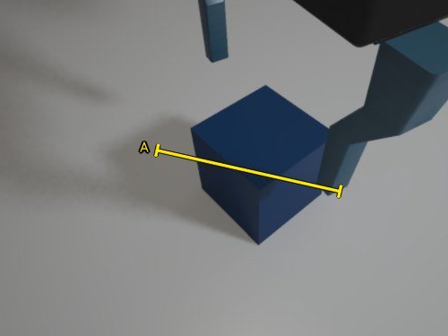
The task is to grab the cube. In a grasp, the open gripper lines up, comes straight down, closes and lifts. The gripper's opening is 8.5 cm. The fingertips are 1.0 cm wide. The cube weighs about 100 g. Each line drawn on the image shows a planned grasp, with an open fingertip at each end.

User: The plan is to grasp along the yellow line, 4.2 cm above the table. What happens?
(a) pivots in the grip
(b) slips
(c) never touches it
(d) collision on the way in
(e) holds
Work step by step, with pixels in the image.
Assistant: Open fingertips: (157, 150) and (339, 191)
Way in: clear.
The fingers overlap it by 0.6 cm from their tips.
They meet a corner or a slope.
That's too steep for friction to hold.
Answer: b
